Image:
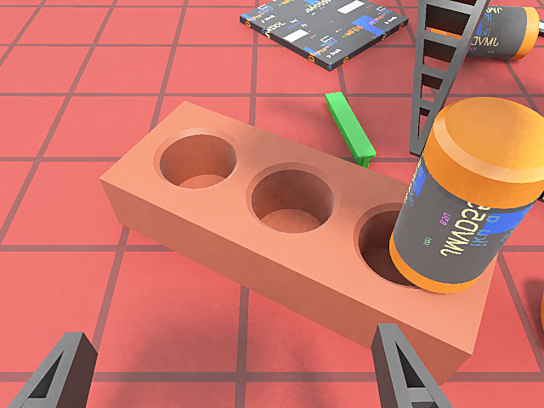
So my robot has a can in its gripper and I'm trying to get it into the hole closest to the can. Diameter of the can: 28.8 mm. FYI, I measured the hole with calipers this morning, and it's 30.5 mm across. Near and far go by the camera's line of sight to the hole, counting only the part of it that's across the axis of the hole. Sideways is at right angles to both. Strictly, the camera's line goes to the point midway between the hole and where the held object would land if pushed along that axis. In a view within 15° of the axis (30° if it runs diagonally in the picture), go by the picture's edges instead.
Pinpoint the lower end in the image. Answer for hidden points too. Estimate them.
x=433, y=256
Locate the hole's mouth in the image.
x=405, y=242
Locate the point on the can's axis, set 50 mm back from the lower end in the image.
x=496, y=139
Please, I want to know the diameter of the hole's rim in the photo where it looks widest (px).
96 px
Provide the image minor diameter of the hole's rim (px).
72 px
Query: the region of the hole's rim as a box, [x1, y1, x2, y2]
[359, 207, 451, 282]
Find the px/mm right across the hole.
3.2
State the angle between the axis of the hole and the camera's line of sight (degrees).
38 degrees
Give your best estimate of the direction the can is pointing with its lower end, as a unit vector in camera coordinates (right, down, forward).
[0.00, 0.64, 0.77]
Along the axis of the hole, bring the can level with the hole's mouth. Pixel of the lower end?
x=432, y=257
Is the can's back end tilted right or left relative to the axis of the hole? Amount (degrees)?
0 degrees
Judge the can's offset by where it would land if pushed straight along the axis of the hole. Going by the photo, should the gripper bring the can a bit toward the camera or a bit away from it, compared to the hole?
A bit away from the camera, 1.1 mm.
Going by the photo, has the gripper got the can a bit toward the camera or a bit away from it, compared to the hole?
A bit toward the camera, 1.1 mm.
